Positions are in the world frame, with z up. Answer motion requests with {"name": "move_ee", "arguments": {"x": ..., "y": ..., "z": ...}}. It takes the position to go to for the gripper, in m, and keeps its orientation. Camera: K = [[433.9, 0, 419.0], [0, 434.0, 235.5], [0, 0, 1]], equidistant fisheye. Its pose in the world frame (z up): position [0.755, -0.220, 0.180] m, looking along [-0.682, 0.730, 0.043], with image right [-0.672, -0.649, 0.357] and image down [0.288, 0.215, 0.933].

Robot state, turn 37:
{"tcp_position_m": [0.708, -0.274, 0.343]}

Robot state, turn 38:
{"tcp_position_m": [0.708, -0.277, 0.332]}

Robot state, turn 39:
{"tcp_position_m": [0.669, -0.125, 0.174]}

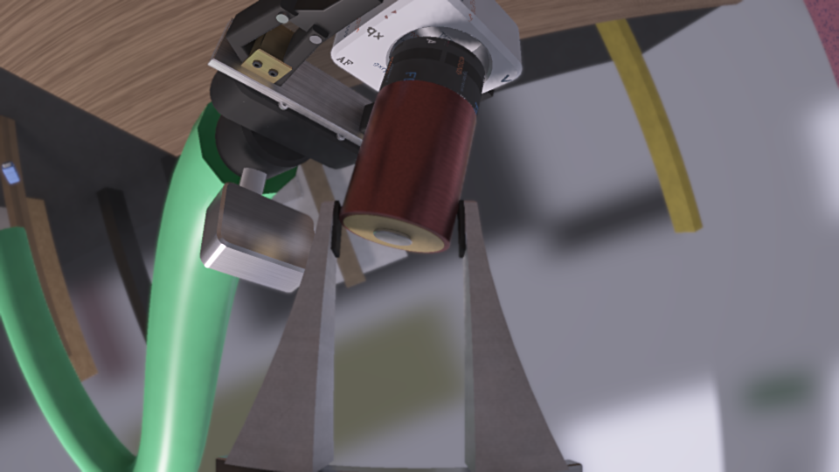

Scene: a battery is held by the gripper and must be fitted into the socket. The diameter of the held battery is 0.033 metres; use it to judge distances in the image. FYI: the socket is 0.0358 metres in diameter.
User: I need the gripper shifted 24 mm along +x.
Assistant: {"name": "move_ee", "arguments": {"x": 0.693, "y": -0.125, "z": 0.174}}
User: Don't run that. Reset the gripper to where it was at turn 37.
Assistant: {"name": "move_ee", "arguments": {"x": 0.708, "y": -0.274, "z": 0.343}}
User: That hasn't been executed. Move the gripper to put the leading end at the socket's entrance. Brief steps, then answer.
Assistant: Now at [0.669, -0.125, 0.174]
Move by [-0.004, 0.002, -0.002]
x: 0.669 - 0.004 = 0.665
y: -0.125 + 0.002 = -0.123
z: 0.174 - 0.002 = 0.172
=> {"name": "move_ee", "arguments": {"x": 0.665, "y": -0.123, "z": 0.172}}
